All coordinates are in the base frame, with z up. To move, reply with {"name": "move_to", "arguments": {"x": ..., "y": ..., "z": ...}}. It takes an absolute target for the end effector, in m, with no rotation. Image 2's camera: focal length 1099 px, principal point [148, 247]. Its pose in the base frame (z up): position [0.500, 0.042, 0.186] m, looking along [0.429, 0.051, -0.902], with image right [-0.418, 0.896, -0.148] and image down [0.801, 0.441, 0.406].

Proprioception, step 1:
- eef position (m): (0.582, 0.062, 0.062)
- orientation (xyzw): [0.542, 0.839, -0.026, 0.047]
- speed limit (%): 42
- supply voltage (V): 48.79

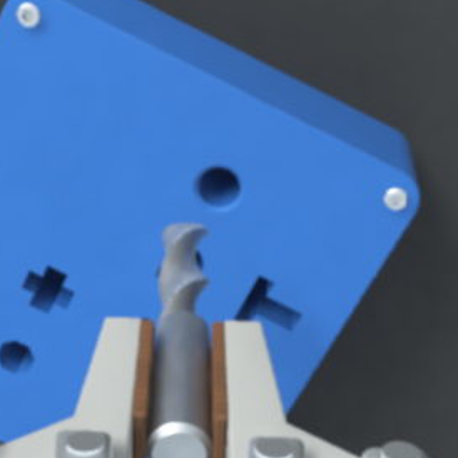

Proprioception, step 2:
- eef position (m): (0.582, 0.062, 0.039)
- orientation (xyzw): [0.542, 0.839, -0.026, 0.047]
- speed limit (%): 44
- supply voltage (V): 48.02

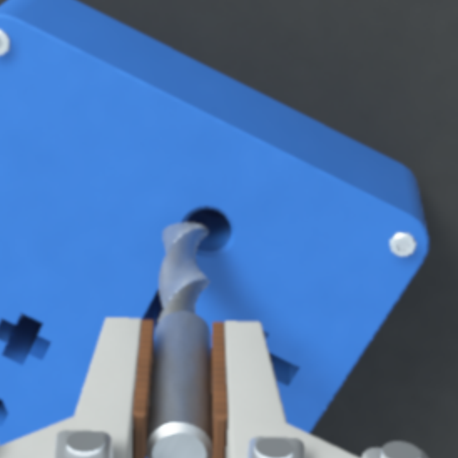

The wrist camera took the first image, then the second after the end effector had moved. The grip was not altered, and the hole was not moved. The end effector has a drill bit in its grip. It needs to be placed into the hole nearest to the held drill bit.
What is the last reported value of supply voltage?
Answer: 48.02 V

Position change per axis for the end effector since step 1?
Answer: (0.000, 0.000, -0.023)

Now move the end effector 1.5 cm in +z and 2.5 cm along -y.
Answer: {"name": "move_to", "arguments": {"x": 0.582, "y": 0.037, "z": 0.054}}
